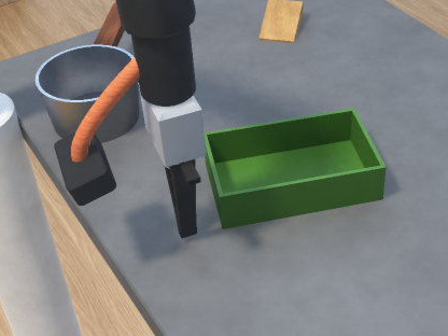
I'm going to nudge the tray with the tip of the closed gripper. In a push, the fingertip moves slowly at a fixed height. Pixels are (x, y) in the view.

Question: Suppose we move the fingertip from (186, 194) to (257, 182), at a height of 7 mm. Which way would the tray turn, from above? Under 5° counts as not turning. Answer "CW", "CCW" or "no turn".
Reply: no turn
